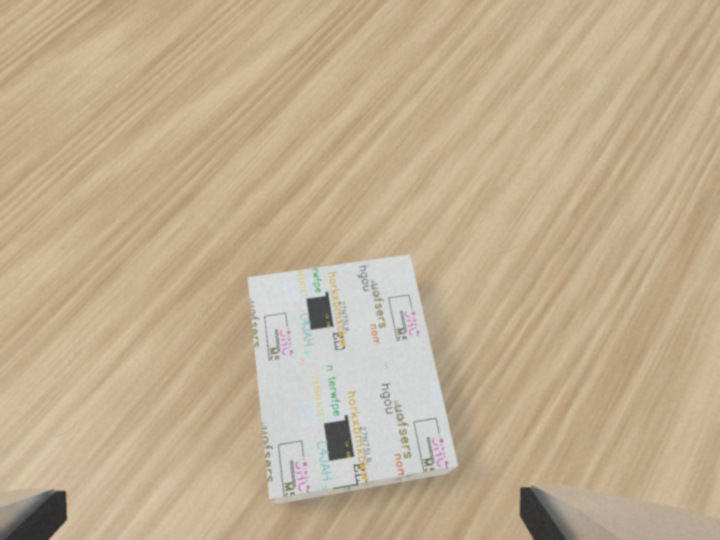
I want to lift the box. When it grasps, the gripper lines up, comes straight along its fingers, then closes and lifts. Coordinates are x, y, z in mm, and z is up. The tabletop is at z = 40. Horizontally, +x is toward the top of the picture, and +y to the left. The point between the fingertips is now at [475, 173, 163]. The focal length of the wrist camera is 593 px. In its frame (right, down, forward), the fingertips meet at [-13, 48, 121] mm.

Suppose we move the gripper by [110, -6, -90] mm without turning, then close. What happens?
The fingers miss it, and close on air.

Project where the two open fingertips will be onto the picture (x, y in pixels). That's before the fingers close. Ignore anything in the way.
[228, 236] and [446, 237]

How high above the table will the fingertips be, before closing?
33 mm
